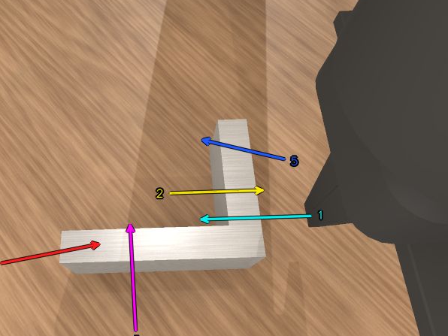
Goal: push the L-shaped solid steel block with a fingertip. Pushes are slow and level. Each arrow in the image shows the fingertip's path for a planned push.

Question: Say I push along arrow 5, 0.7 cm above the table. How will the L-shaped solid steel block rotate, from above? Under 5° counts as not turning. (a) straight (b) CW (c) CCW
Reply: c
